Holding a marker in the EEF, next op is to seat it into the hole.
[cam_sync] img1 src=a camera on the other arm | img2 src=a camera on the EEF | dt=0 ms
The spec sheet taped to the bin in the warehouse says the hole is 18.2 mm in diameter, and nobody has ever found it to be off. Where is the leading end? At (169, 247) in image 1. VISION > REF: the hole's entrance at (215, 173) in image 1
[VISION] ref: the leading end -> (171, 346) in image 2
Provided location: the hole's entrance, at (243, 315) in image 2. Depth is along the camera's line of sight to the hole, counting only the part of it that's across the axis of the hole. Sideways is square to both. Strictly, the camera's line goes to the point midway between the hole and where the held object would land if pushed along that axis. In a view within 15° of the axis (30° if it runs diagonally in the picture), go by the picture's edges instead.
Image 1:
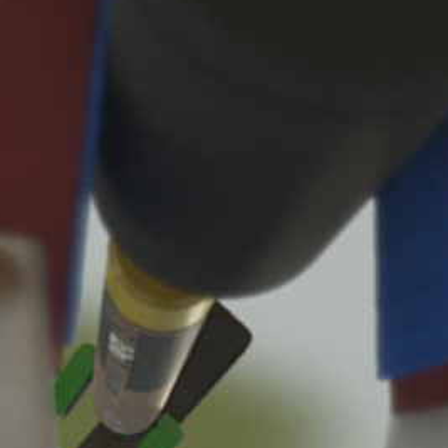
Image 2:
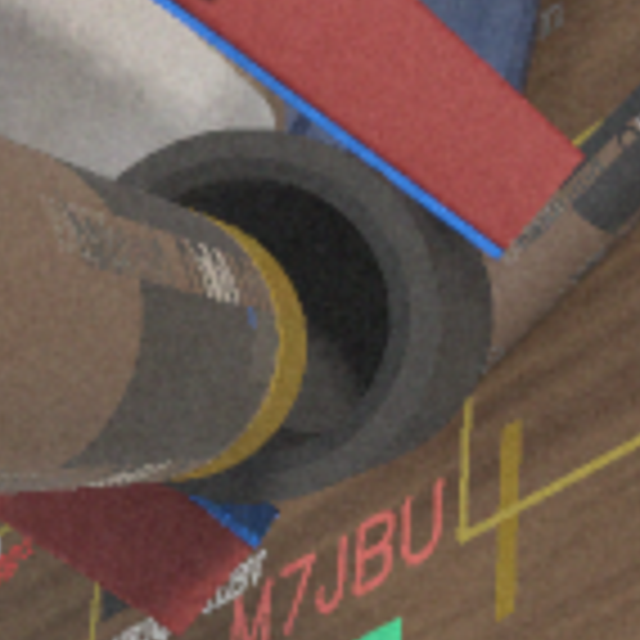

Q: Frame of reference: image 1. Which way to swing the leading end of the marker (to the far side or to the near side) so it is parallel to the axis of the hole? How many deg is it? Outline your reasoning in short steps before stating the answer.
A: Leading end at (169, 247)
50 mm back along its center line: (142, 343)
If it were straight, that would be at (133, 335)
The difference has a component of 3.0 px to the near side
At about 5.9 px/mm, that's 3.0 / 5.9 = 0.5 mm
Its back end leans asin(0.5 / 50) = 1° that way, so its leading end points to the far side
Answer: near side, 1°
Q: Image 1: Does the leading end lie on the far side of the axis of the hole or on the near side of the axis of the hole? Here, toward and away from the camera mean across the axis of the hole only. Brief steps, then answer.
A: Leading end at (169, 247), hole at (215, 173)
Gap along the axis ≈ 28.6 mm
Pushed straight in, it lands at (204, 160)
Its miss has a component of 7.6 px to the far side
Scale that way ≈ 9.4 px/mm
Offset = 7.6 / 9.4 = 0.8 mm
Answer: far side
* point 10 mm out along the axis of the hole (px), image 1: (200, 207)
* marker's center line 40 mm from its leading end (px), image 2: (22, 324)
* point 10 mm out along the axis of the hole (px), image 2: (218, 316)
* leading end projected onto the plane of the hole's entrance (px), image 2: (247, 340)
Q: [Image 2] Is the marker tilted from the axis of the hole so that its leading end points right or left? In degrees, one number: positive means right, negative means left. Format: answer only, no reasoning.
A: 0
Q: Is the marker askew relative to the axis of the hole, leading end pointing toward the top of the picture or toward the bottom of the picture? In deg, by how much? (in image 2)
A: down, 2°
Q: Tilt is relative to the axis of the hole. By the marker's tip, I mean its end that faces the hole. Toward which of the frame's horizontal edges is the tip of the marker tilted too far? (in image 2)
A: Toward the bottom edge
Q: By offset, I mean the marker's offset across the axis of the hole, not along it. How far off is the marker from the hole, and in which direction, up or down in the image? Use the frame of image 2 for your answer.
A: 1.6 mm down
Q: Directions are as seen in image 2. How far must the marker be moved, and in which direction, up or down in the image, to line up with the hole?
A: 1.6 mm up
